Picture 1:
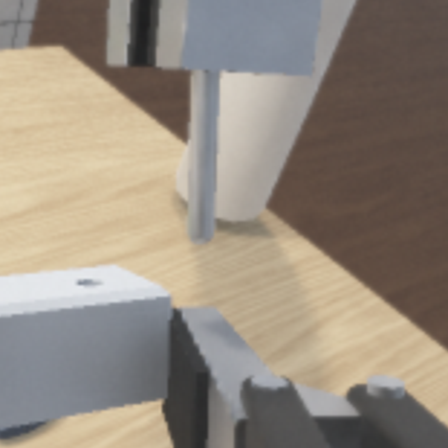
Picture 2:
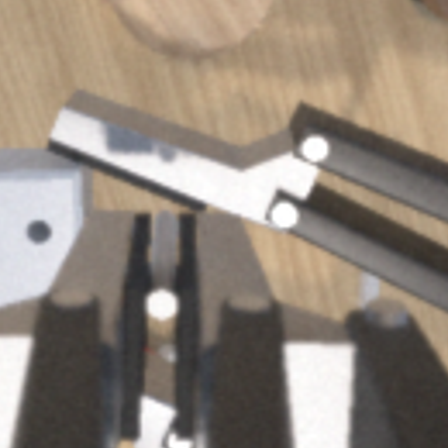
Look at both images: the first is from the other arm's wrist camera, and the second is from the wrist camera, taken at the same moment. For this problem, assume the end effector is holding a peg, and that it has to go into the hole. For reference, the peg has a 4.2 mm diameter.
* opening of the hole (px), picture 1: (89, 282)
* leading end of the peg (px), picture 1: (200, 244)
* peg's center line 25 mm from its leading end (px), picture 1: (205, 77)
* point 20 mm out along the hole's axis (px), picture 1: (91, 172)
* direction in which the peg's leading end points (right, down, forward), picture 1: [0.00, 0.98, 0.21]
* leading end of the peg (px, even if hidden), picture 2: (165, 218)
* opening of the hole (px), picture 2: (38, 231)
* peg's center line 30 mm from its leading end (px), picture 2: (162, 281)
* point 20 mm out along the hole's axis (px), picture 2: (19, 268)
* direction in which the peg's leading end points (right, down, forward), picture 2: [-0.03, -0.21, 0.98]
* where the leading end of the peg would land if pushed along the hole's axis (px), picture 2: (167, 199)
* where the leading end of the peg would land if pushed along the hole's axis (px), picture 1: (197, 317)
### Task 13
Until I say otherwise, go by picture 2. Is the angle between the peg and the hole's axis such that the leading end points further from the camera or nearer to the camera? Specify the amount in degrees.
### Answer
nearer, 1 degree
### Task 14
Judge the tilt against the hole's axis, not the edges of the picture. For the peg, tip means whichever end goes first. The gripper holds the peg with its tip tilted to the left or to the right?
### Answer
The tip is tilted to the left.
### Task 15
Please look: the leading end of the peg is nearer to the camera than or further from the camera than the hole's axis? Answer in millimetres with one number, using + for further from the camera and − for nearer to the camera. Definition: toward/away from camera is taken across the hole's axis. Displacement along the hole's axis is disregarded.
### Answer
-14.6
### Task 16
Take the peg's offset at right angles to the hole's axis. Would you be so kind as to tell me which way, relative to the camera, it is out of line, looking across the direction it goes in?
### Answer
Toward the camera
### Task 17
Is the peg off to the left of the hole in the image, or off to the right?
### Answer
It's off to the right.
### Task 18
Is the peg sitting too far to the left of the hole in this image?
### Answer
No
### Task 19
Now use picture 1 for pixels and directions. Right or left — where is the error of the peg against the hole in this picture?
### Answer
Right
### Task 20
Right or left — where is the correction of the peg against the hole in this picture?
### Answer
Left
